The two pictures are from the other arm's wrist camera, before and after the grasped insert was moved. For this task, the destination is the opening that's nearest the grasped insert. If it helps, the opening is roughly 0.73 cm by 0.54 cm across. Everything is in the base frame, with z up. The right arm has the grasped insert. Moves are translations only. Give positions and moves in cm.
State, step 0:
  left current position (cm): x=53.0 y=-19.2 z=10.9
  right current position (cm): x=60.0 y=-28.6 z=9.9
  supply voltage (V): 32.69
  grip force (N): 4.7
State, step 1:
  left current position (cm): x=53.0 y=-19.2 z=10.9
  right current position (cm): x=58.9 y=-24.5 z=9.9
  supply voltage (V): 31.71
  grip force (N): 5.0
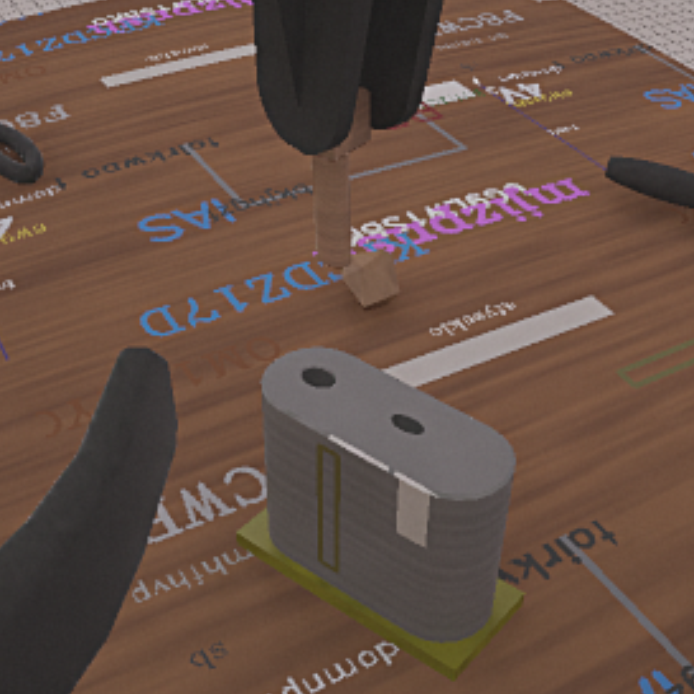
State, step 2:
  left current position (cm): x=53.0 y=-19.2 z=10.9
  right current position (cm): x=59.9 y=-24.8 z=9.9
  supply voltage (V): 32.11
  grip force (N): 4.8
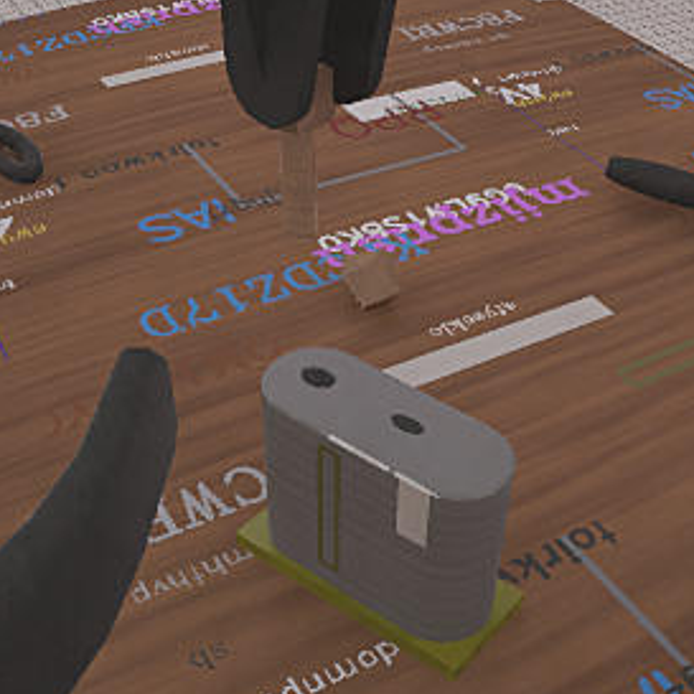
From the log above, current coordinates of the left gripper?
x=53.0 y=-19.2 z=10.9
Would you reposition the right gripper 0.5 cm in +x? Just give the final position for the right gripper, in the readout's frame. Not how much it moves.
x=60.4 y=-24.8 z=9.9
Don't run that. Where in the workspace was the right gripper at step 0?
x=60.0 y=-28.6 z=9.9
